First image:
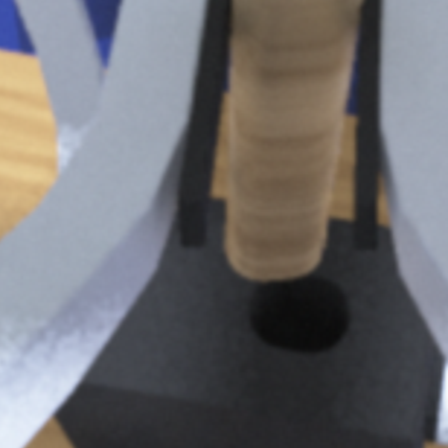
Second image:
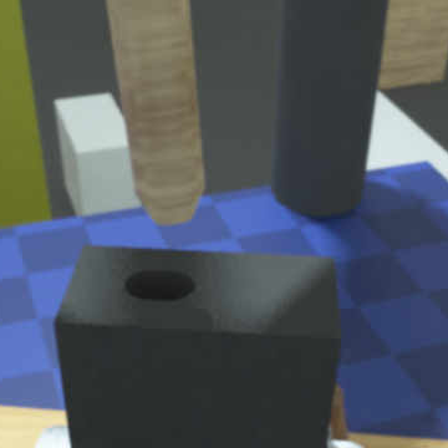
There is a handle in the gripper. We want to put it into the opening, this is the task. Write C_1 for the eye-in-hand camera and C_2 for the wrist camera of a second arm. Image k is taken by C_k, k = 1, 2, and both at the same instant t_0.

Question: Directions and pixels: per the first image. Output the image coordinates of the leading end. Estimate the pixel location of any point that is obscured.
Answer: (273, 258)
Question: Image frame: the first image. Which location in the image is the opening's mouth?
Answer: (299, 312)
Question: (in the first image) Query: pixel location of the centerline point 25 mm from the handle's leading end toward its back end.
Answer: (282, 156)
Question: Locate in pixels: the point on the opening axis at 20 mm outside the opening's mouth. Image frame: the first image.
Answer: (289, 244)
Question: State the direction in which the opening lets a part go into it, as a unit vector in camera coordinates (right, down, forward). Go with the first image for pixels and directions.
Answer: [0.05, 0.51, 0.86]
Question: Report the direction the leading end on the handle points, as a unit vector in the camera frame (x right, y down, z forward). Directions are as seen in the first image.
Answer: [-0.04, 0.52, 0.85]
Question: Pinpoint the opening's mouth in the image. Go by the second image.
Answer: (159, 285)
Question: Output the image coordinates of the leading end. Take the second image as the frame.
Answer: (172, 216)
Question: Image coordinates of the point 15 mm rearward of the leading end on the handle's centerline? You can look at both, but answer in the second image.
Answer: (159, 104)
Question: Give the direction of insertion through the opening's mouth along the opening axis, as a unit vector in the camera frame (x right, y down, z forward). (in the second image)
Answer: [-0.02, 0.78, 0.62]
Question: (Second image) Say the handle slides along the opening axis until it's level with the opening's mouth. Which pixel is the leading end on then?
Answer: (174, 290)
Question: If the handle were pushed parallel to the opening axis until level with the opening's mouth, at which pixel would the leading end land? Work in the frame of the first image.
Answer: (279, 296)
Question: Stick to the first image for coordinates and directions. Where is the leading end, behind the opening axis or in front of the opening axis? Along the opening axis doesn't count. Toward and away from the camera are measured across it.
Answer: behind
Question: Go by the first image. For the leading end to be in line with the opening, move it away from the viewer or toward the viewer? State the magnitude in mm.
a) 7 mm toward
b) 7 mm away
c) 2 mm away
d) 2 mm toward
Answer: d
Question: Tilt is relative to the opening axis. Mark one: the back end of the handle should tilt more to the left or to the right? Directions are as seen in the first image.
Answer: left
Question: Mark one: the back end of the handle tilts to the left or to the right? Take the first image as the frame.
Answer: right
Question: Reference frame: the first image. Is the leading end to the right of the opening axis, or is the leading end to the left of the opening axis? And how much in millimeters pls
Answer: 2 mm left
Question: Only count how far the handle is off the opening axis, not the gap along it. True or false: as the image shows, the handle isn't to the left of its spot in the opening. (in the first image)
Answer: False
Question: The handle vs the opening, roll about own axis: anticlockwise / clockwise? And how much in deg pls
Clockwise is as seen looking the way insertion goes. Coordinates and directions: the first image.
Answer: 17° anticlockwise
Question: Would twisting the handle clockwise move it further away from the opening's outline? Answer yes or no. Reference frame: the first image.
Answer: No
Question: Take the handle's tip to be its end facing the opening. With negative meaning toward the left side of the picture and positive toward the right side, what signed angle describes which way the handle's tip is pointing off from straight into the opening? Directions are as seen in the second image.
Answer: +5°
